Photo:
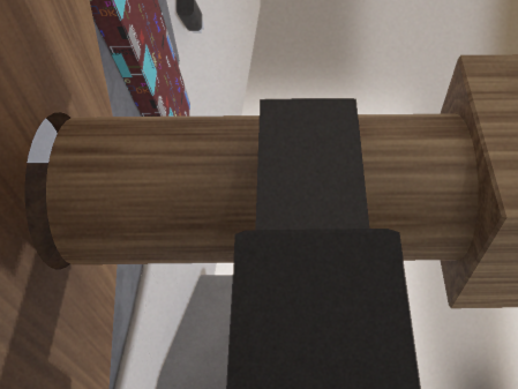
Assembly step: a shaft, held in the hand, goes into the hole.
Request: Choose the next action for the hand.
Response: It's lined up and straight, so slide it straight in.

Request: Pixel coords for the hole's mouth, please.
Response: (63, 190)

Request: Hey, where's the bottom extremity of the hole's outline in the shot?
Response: (63, 268)

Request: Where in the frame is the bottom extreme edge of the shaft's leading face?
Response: (79, 264)

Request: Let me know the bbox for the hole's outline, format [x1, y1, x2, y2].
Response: [24, 112, 92, 269]

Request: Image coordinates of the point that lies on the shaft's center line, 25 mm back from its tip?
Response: (218, 189)

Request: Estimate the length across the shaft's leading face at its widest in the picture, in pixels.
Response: 147 px

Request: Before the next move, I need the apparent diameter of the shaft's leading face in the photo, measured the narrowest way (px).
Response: 59 px

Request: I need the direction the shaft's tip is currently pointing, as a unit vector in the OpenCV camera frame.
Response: [-1.00, 0.01, -0.01]

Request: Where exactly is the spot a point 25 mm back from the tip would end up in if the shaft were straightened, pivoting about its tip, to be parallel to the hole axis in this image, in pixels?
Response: (218, 189)

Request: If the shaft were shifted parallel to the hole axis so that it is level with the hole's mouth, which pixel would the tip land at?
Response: (63, 190)
